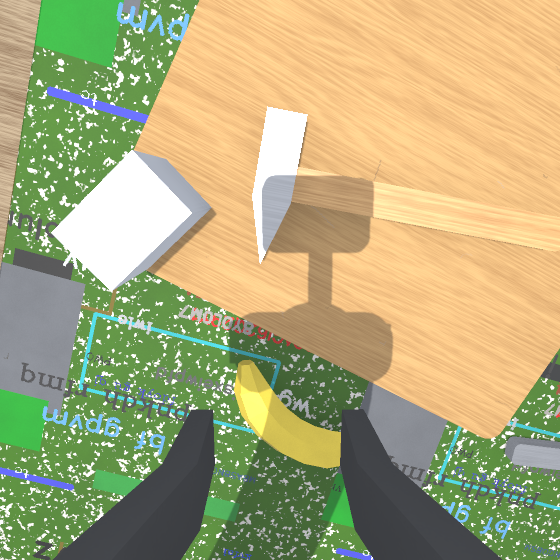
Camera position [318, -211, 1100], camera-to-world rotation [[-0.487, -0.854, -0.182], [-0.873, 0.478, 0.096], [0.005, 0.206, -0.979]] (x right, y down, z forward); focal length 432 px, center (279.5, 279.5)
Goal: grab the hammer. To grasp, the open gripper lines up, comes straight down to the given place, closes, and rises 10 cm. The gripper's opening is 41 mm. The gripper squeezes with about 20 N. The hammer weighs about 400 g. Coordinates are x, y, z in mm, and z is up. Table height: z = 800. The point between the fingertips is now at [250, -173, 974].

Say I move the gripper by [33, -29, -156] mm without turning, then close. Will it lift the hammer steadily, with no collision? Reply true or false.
false

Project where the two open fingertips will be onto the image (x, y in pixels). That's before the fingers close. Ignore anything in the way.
[261, 245] and [323, 245]

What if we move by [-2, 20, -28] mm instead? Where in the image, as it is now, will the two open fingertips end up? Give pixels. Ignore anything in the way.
[183, 423] and [287, 423]
